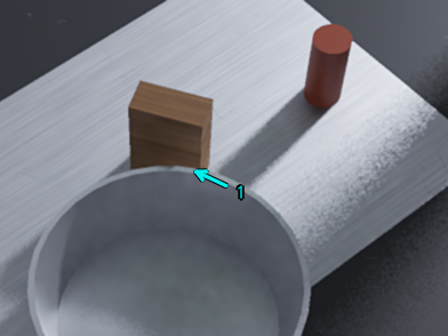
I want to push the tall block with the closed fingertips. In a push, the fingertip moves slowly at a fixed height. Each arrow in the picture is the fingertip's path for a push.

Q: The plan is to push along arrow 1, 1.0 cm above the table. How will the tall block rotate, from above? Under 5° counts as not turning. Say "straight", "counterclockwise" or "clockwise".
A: straight
